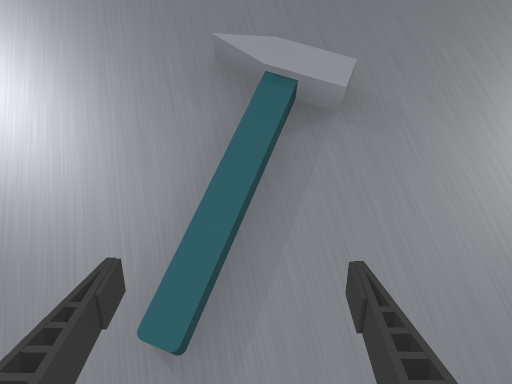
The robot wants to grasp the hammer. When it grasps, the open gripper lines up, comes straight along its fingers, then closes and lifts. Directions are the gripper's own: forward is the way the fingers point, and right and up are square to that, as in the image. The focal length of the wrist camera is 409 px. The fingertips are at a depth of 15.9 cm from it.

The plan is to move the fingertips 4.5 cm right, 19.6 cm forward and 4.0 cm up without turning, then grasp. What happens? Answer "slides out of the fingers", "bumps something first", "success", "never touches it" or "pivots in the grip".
bumps something first
